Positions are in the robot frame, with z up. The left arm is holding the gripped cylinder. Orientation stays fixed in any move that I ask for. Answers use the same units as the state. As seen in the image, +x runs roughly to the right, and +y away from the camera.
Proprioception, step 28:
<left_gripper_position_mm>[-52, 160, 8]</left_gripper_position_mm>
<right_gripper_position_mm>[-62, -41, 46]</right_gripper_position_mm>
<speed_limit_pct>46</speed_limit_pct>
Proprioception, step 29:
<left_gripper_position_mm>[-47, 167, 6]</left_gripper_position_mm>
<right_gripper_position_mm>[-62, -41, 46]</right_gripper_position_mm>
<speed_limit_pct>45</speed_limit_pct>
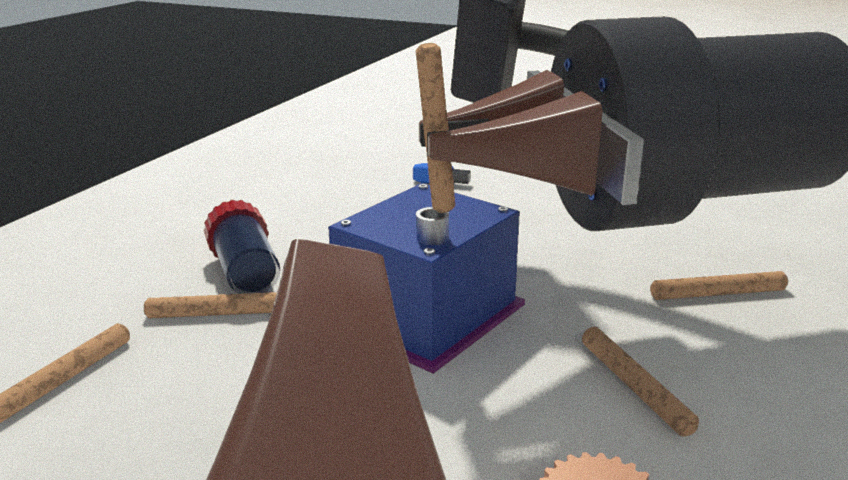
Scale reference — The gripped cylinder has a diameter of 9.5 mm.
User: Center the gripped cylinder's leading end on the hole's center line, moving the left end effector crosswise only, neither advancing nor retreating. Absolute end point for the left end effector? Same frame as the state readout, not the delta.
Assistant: [-52, 167, 6]
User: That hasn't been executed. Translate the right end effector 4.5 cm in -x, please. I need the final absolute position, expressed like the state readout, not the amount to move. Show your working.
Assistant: Now at [-62, -41, 46]
Move by [-45, 0, 0]
x: -62 - 45 = -107
y: -41 + 0 = -41
z: 46 + 0 = 46
So: [-107, -41, 46]
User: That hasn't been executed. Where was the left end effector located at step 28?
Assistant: [-52, 160, 8]
